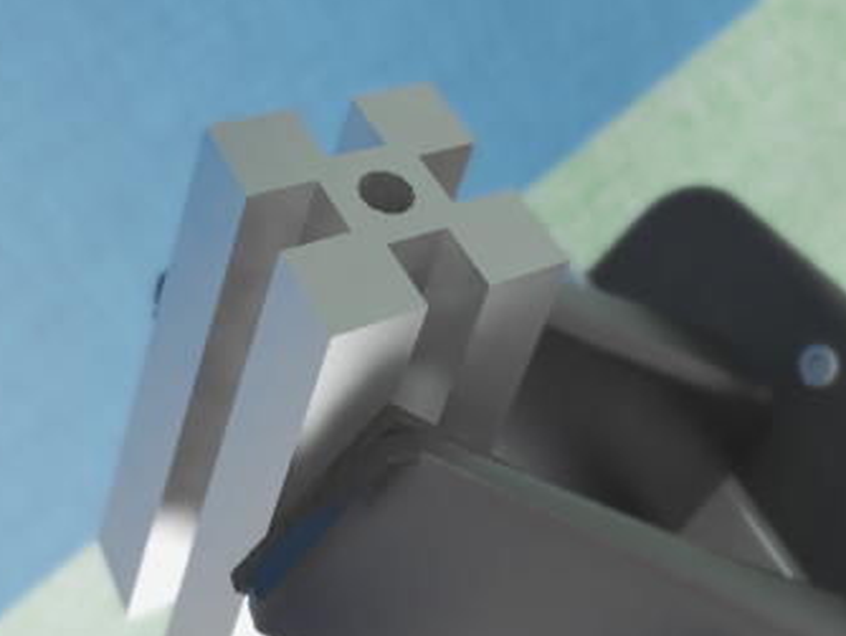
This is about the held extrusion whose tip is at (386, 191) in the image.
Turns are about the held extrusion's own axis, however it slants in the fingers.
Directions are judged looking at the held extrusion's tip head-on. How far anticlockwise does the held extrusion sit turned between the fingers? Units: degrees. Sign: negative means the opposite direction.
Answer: 10
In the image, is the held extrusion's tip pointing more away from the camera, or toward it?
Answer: Toward
